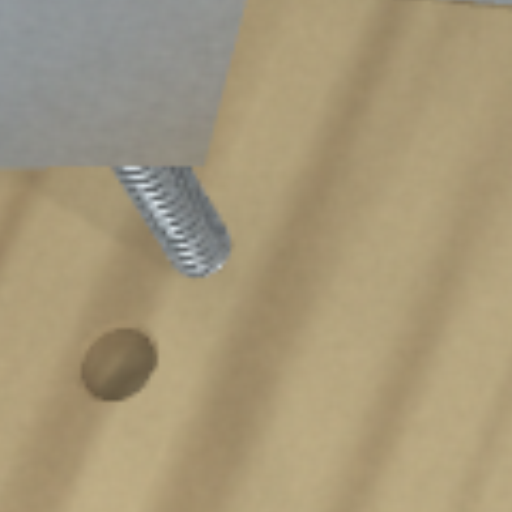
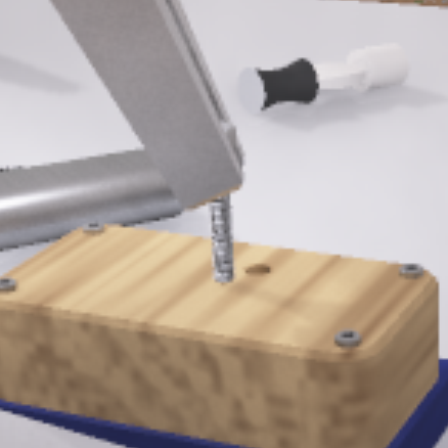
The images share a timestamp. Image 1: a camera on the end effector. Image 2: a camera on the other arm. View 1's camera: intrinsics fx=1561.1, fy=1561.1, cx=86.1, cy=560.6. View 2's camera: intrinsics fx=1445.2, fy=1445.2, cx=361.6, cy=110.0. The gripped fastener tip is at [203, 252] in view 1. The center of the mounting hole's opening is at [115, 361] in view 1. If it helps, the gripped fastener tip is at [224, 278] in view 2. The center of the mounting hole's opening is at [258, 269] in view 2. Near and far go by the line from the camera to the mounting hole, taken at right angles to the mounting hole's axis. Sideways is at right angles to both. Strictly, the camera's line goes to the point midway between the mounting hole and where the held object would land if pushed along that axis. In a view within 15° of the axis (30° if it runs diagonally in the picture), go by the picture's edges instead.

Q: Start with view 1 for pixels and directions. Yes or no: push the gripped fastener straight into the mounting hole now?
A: No. Swing the gripped fastener's tail end 3 degrees towards the camera, pivoting on its leading end. Move the gripped fastener 8.3 mm left and 2.0 mm towards the camera. Then slide it straight in.
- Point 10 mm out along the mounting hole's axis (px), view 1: [49, 283]
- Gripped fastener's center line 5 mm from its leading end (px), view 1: [174, 206]
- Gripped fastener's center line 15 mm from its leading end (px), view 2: [220, 204]
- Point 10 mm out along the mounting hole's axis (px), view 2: [255, 219]
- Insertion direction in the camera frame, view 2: [0.03, 0.96, 0.29]
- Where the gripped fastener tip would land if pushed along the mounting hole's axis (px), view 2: [224, 283]
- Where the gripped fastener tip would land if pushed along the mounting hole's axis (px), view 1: [207, 259]
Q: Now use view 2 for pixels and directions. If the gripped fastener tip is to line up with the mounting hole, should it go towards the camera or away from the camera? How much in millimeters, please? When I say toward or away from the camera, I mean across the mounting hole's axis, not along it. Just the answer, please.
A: Away, 5.6 mm
